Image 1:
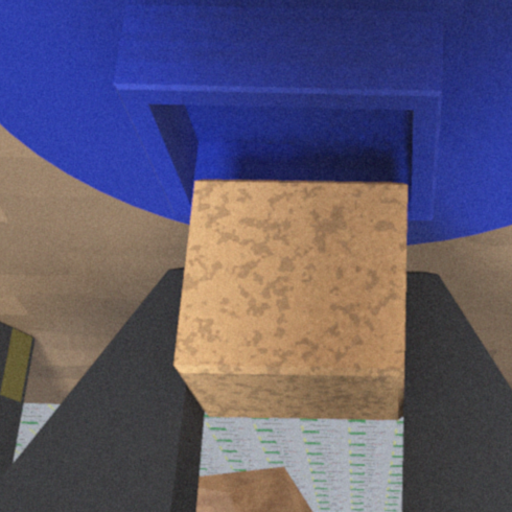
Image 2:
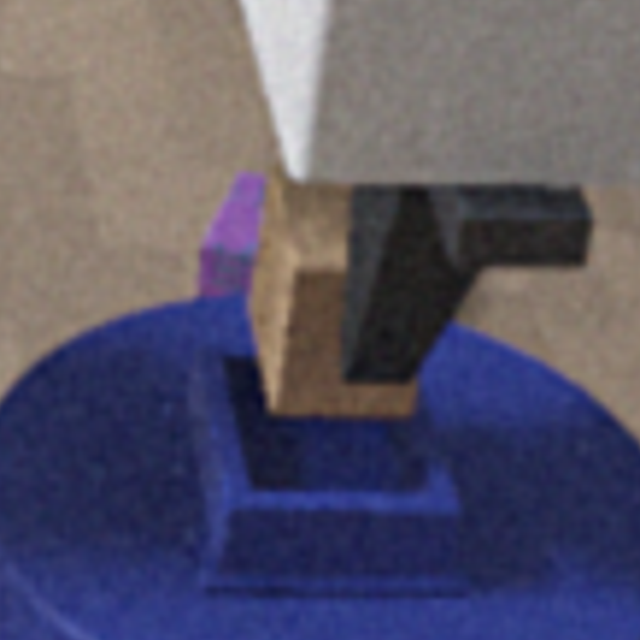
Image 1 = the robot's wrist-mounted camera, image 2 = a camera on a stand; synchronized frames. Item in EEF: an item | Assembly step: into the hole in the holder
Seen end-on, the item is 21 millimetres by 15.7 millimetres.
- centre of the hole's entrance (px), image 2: (324, 423)
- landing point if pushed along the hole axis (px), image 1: (312, 162)

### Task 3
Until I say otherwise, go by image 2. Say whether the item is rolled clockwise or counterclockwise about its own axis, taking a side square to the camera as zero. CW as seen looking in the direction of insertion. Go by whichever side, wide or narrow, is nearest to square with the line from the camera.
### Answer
counterclockwise
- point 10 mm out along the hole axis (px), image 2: (335, 351)

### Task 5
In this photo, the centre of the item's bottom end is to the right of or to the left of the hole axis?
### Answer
left

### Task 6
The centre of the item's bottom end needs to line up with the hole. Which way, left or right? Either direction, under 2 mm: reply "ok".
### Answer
ok

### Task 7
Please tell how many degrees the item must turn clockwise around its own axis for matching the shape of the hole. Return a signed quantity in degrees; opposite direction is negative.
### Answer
0
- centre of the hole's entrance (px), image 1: (291, 162)
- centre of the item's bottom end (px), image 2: (327, 365)
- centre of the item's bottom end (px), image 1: (308, 215)

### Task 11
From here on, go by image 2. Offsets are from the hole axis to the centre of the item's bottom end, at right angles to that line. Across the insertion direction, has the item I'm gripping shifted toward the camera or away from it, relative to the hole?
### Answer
It has shifted away from the camera.
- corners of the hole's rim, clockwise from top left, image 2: (220, 356), (393, 358), (434, 493), (249, 492)
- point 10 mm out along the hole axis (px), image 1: (285, 244)
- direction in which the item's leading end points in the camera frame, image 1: [0.02, -0.93, 0.38]
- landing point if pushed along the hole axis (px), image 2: (320, 411)
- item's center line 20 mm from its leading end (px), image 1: (297, 394)

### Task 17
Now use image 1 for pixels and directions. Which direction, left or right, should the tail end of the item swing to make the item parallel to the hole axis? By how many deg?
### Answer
0°

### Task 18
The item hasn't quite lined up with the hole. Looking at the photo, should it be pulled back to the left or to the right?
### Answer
It should be pulled back to the left.

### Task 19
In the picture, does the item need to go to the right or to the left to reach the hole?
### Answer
It needs to go to the left.
